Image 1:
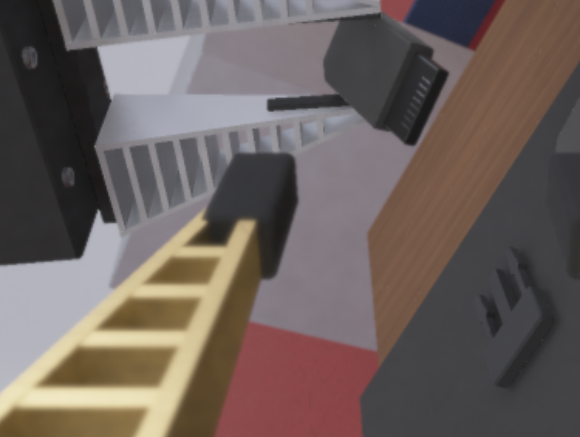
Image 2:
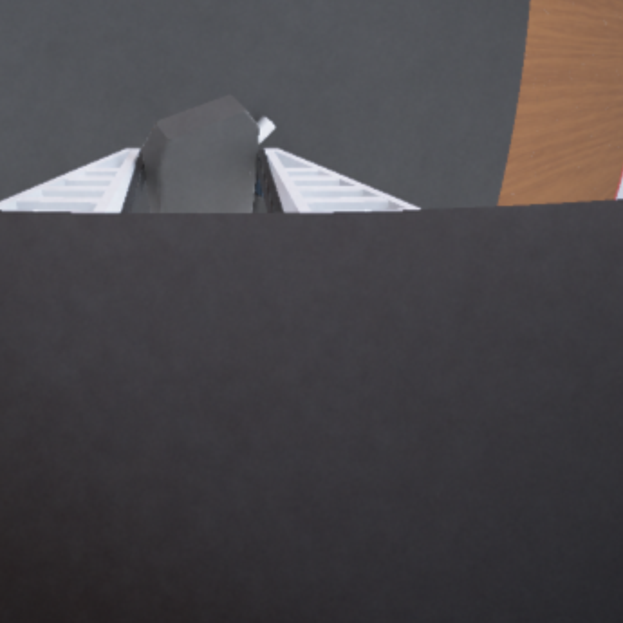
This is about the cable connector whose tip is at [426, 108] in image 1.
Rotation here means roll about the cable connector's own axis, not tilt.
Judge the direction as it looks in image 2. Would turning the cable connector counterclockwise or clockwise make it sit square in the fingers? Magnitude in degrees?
Clockwise, 29°
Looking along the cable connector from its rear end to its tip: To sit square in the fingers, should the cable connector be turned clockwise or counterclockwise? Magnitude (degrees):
Clockwise, 29°
